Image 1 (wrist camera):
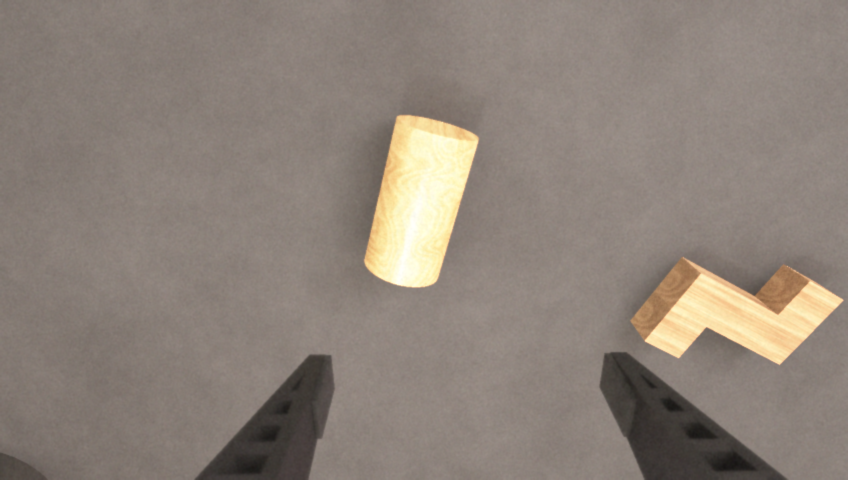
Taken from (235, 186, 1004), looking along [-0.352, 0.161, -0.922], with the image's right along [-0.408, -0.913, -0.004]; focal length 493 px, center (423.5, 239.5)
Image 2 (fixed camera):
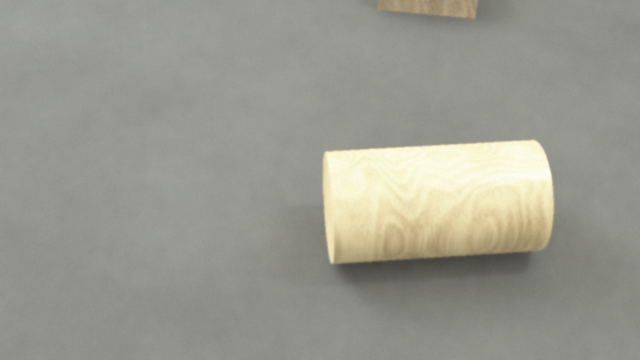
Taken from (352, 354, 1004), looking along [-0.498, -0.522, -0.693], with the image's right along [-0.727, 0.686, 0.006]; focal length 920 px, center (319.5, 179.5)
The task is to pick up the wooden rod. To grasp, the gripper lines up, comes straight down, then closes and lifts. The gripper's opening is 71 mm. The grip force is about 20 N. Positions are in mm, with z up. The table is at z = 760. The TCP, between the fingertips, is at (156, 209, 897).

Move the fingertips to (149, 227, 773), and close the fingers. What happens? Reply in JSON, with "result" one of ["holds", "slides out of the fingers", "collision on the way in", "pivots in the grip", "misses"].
{"result": "holds"}

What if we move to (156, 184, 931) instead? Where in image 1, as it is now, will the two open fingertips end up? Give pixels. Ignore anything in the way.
(417, 439) and (785, 436)

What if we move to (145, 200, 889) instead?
(383, 373) and (633, 371)

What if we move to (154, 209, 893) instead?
(338, 368) and (599, 366)

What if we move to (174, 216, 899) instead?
(272, 329) and (556, 326)

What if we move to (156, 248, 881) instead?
(230, 381) and (461, 379)

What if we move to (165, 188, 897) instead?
(390, 317) and (672, 314)

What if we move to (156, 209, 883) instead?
(341, 340) and (585, 338)
